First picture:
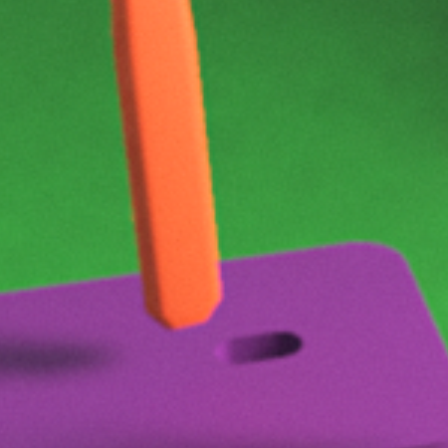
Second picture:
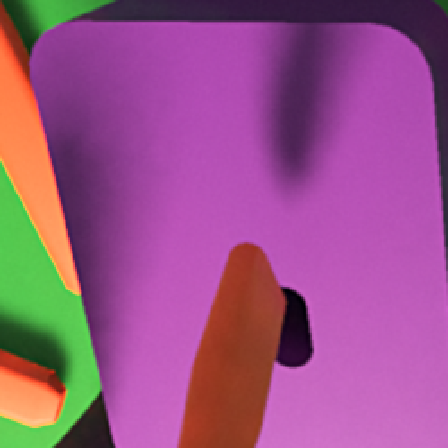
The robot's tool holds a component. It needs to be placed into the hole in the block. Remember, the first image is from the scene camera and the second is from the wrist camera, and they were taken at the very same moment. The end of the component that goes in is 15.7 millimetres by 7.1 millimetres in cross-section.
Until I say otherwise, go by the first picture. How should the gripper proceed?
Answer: Swing the component's back end 9 degrees toward the viewer, pivoting on its leading end. Turn it 14 degrees clockwise, as seen from its back end. Move the component 1.45 cm to the right and 0.34 cm away from the viewer. Then slide it straight in.
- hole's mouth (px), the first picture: (259,347)
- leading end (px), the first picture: (184,321)
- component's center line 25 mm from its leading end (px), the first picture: (171,206)
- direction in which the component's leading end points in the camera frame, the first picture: [0.02, 0.88, 0.48]
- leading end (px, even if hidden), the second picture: (259,274)
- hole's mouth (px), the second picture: (287,327)
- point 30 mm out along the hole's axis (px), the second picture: (251,387)
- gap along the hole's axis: 1.00 cm
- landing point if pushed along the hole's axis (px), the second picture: (271,257)
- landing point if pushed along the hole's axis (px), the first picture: (188,362)
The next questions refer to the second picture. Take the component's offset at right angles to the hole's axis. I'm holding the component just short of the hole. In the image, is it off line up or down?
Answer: up
